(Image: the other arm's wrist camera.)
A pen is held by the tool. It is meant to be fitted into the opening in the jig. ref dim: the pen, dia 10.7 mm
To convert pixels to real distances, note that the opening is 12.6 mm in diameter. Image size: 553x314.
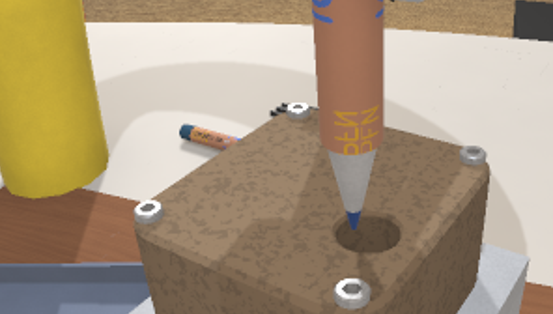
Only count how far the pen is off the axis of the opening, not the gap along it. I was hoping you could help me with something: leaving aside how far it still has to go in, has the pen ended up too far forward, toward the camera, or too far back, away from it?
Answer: forward
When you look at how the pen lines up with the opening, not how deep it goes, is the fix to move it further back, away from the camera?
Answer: Yes
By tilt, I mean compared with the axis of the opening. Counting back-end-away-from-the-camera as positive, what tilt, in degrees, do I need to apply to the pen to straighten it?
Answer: 6 degrees
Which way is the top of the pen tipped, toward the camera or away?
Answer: toward
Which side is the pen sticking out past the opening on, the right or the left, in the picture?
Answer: left
